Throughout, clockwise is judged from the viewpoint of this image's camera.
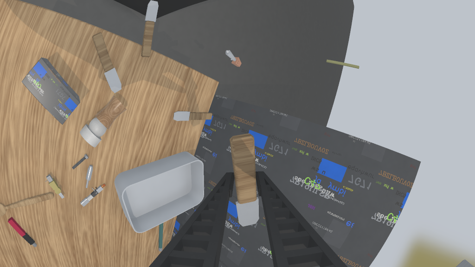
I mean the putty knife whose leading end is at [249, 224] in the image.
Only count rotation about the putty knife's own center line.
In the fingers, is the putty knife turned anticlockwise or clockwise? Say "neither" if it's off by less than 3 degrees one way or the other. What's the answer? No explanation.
Anticlockwise
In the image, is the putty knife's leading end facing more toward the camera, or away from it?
Away
